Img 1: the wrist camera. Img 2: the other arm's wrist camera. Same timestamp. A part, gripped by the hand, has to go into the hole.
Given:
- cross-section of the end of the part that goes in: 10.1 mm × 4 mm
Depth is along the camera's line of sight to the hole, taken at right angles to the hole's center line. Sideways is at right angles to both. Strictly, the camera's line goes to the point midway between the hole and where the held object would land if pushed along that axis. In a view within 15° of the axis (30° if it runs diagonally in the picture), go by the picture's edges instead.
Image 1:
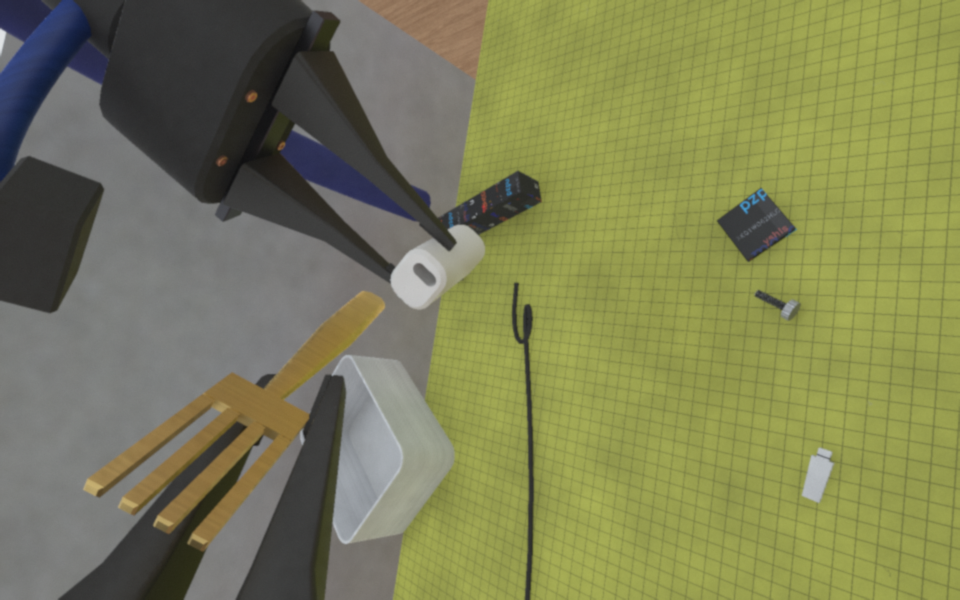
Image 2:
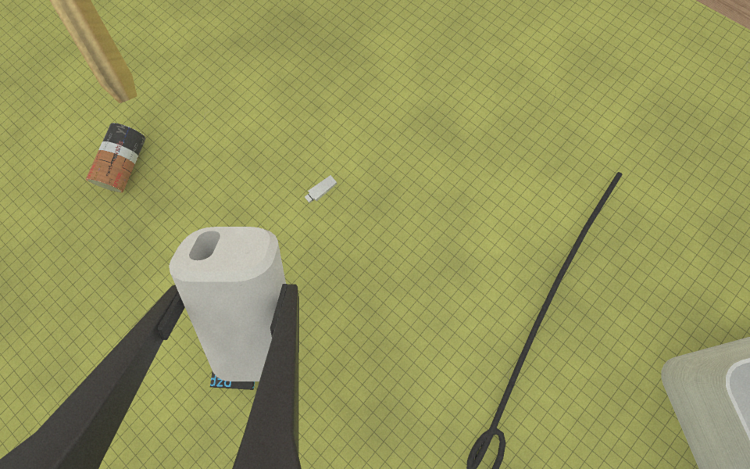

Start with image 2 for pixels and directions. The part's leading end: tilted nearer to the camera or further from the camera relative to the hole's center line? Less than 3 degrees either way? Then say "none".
Nearer

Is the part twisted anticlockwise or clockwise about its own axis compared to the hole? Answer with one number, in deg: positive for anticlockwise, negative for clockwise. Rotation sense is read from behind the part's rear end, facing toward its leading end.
12

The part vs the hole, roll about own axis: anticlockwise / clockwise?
Anticlockwise

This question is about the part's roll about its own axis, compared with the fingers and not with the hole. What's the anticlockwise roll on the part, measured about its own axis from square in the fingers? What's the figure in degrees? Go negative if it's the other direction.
-29

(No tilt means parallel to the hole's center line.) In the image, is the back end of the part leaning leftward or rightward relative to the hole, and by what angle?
Leftward, 10°
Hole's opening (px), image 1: [424, 274]
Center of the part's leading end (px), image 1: [374, 298]
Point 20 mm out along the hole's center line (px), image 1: [401, 290]
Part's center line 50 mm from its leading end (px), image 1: [324, 346]
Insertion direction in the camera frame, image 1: [0.37, -0.34, 0.86]
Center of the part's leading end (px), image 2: [128, 99]
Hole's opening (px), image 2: [205, 245]
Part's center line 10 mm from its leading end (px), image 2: [99, 49]
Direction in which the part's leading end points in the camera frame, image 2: [0.28, 0.83, 0.48]
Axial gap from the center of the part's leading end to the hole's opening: 41.0 mm
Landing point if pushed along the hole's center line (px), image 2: [185, 249]
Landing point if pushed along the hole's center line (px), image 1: [427, 264]

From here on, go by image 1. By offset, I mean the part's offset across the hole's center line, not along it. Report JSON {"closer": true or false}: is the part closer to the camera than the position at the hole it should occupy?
{"closer": true}
